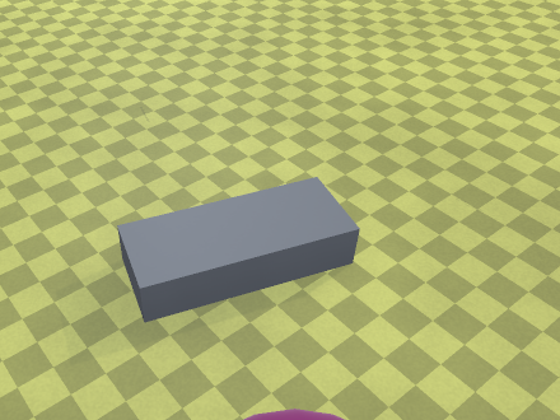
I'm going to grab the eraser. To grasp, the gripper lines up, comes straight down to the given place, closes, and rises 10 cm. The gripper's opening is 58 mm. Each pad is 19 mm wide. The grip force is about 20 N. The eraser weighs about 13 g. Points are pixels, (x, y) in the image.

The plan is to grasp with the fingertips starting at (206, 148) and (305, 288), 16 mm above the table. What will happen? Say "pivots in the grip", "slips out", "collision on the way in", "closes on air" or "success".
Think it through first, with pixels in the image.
Way in: clear.
Between the pads: nothing. They close 4 mm short of it.
Answer: closes on air
